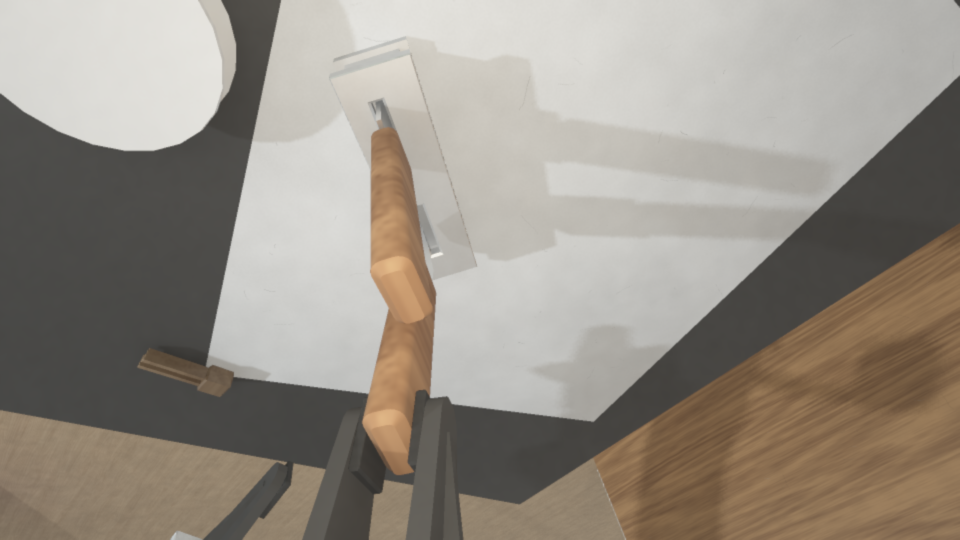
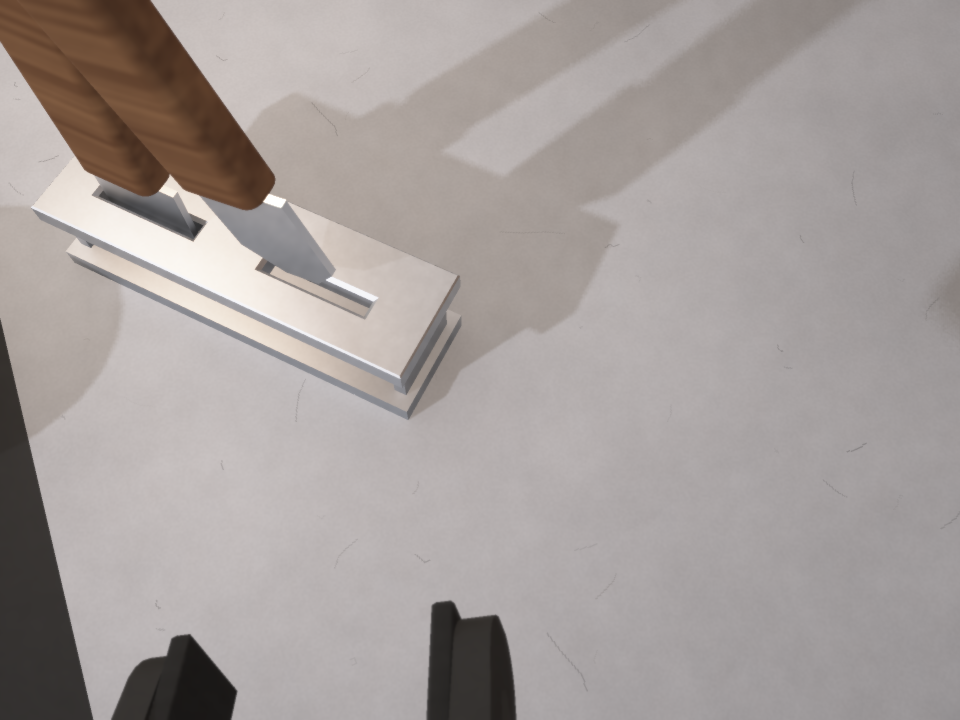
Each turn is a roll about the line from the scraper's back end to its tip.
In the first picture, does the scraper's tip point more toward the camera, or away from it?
Away
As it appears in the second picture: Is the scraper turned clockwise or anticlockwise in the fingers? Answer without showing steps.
Anticlockwise
